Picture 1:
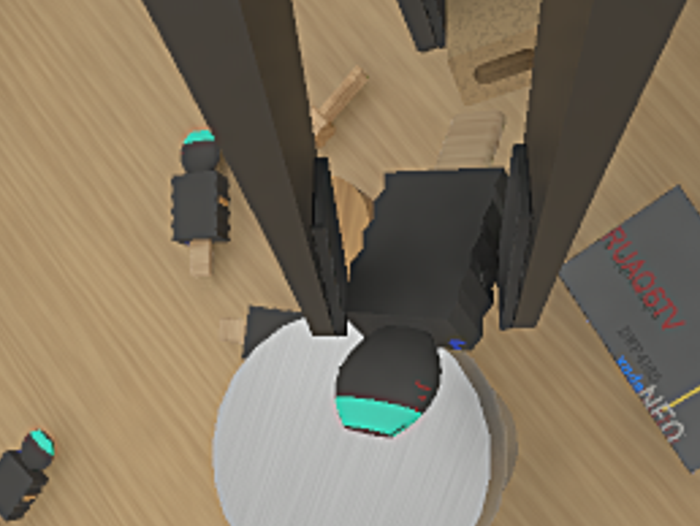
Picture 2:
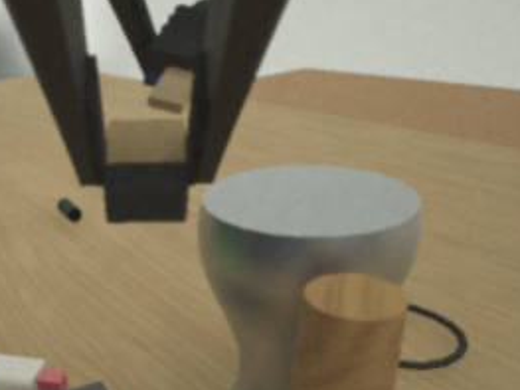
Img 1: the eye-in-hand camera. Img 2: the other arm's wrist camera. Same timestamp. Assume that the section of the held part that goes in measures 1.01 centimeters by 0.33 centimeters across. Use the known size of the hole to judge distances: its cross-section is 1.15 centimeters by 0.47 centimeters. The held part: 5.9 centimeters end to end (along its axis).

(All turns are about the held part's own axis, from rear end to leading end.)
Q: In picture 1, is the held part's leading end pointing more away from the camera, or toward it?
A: Away

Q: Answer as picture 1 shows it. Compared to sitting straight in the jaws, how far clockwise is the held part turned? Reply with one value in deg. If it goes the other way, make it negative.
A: -24
